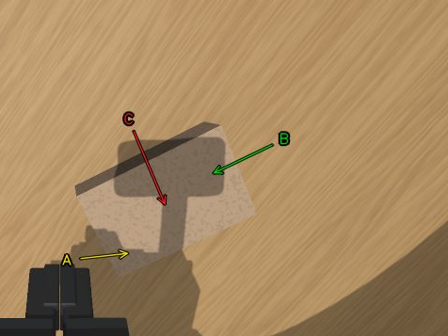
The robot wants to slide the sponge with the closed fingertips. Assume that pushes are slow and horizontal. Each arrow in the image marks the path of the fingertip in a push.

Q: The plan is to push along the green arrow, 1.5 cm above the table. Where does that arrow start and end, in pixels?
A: From [272, 144] to [214, 172]

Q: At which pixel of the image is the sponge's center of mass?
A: [161, 199]

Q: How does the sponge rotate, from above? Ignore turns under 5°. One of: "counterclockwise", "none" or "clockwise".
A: none
